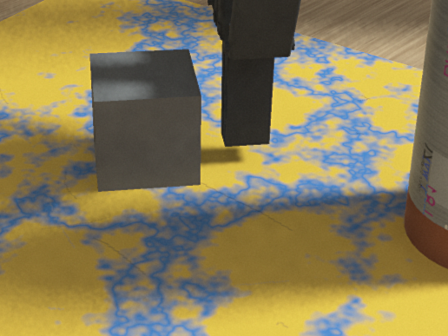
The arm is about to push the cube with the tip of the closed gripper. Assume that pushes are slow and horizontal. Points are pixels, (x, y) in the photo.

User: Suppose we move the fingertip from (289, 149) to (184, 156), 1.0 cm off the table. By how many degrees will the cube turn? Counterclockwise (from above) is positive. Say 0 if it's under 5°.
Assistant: -12
